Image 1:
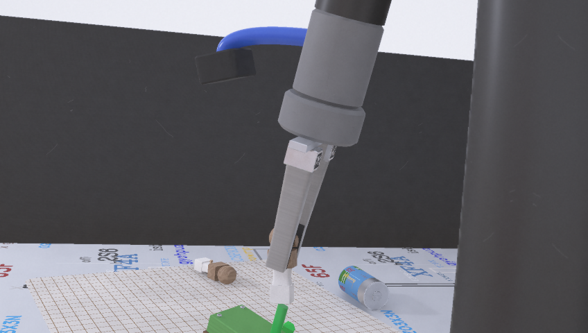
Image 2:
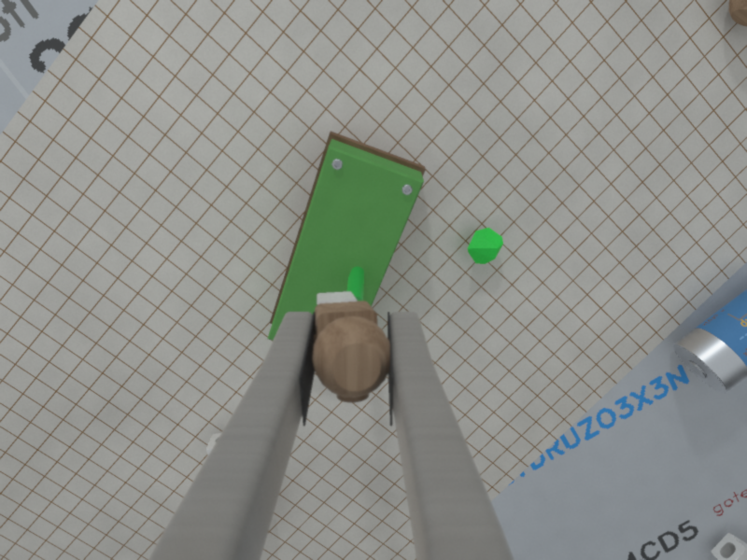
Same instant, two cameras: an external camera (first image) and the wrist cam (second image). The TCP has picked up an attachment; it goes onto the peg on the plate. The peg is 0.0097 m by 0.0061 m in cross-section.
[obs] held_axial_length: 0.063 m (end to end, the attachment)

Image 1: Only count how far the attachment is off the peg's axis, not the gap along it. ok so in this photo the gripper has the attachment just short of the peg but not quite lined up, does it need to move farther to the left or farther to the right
farther to the right
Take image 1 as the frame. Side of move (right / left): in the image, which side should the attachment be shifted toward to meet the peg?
Right
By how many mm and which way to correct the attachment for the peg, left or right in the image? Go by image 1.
1.8 mm right
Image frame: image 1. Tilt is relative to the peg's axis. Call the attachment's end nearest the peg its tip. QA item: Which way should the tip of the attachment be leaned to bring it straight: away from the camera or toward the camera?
The tip should be leaned 13° away from the camera.
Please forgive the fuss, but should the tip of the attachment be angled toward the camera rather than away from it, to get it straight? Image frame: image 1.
No
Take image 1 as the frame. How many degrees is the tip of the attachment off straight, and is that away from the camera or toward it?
13°, toward the camera
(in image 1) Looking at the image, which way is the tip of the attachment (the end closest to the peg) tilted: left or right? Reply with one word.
right
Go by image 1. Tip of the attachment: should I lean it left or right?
Left.
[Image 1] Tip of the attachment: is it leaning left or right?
Right.
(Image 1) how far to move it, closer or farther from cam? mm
farther, 6.8 mm
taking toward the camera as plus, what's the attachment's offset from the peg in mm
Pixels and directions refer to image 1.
+6.8 mm
